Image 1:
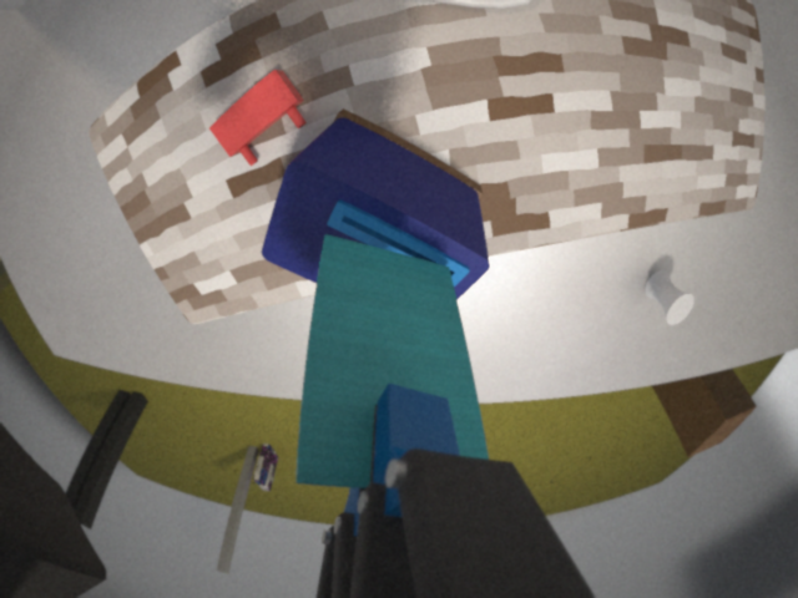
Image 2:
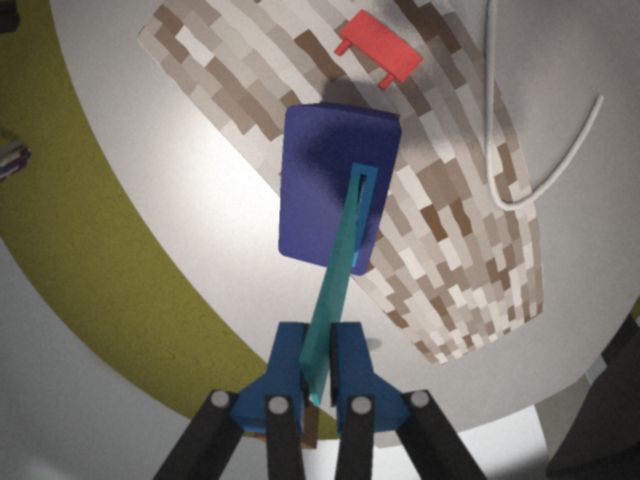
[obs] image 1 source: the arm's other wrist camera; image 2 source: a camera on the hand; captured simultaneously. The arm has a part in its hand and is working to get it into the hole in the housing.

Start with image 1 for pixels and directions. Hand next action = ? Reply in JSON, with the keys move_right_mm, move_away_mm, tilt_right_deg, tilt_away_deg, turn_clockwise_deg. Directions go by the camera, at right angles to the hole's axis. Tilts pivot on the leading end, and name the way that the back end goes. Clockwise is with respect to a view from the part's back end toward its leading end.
{"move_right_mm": 3.7, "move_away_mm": 1.4, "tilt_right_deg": -10, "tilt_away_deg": 0, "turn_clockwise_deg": 7}
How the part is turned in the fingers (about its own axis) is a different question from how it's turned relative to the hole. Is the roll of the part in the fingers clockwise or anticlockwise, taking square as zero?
Anticlockwise
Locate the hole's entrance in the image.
(400, 247)
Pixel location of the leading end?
(389, 252)
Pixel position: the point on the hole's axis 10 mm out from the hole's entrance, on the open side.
(397, 262)
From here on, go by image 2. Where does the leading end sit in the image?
(354, 219)
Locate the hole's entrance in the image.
(354, 220)
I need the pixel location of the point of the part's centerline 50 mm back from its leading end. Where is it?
(335, 299)
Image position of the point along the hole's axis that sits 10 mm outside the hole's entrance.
(351, 229)
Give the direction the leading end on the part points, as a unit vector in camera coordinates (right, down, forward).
[0.23, -0.66, 0.72]
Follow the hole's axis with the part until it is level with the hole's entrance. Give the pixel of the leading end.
(355, 213)
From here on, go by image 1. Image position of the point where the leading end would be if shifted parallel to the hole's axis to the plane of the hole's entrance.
(391, 242)
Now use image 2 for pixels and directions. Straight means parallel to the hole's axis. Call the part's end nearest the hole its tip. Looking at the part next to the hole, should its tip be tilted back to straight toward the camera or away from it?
Its tip should be tilted back away from the camera.
